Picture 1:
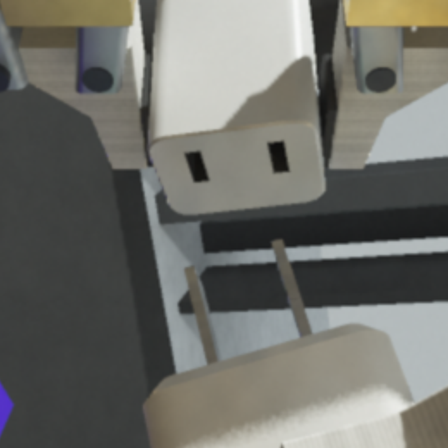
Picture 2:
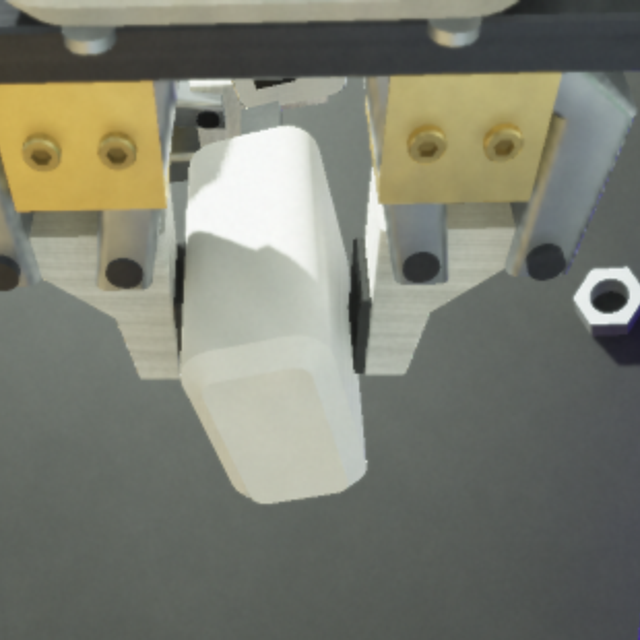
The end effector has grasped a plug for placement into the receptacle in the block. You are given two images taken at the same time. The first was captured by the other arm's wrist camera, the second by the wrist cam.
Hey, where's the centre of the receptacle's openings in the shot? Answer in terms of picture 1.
[237, 162]

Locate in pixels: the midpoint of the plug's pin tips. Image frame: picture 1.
[235, 263]

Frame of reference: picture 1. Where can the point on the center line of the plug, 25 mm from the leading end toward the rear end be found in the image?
[281, 424]

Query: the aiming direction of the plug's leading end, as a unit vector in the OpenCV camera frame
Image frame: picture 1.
[-0.23, -0.82, 0.52]

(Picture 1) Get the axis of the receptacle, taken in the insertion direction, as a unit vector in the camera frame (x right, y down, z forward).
[-0.01, -0.85, 0.53]

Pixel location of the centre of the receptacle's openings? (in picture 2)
[265, 52]

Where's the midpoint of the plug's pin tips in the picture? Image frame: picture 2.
[270, 140]

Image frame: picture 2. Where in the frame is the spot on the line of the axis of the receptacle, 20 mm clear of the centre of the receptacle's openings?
[270, 146]

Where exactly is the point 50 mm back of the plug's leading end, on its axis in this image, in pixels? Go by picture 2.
[277, 370]

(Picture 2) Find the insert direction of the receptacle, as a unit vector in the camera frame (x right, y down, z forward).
[-0.03, -0.93, 0.37]

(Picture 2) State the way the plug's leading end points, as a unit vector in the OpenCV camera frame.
[-0.01, -0.82, 0.57]

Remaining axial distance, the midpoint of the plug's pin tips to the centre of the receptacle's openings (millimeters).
18 mm

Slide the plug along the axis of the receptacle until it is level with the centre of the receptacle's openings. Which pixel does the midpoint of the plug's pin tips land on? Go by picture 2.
[266, 54]

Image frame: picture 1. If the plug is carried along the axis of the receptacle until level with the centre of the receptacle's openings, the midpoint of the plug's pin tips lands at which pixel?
[234, 162]

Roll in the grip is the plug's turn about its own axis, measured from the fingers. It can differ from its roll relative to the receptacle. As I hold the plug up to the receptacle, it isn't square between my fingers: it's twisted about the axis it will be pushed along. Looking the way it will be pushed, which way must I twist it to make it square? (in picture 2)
Clockwise

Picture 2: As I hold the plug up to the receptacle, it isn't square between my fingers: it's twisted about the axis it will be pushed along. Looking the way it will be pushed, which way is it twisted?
Counterclockwise

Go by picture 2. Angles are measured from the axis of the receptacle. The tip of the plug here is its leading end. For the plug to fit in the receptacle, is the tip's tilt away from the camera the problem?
Yes

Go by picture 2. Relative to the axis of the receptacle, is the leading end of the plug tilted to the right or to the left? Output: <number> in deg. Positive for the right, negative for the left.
1

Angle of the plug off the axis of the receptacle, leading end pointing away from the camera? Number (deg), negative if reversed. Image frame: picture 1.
0
